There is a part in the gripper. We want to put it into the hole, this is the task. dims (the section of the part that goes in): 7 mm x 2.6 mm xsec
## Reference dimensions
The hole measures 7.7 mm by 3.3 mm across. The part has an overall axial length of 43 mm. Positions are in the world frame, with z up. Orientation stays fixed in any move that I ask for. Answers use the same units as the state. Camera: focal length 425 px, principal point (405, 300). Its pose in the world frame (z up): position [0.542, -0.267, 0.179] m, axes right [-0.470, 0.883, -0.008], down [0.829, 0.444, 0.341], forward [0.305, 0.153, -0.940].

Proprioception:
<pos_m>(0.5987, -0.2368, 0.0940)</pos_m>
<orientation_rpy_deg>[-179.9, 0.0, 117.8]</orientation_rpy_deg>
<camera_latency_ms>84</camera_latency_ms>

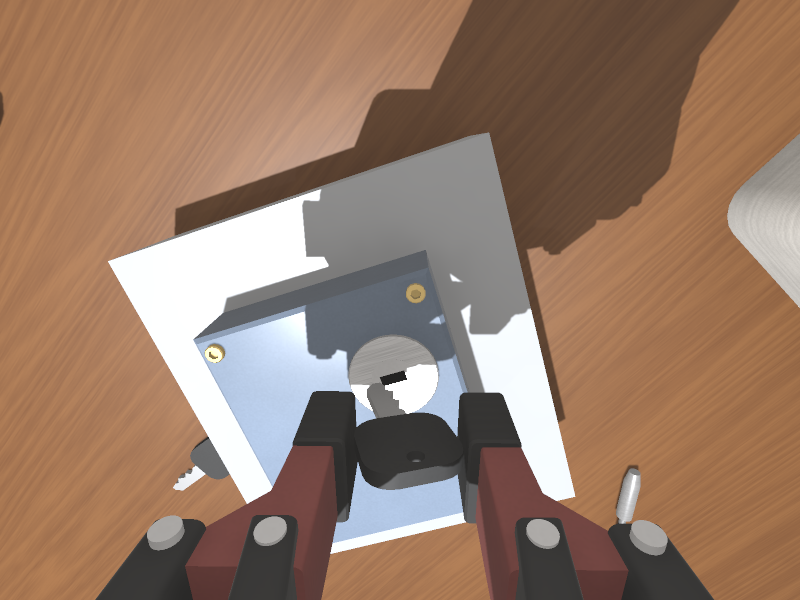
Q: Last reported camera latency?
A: 84 ms
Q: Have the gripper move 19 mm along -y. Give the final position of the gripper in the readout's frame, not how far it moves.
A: (0.5987, -0.2558, 0.0940)
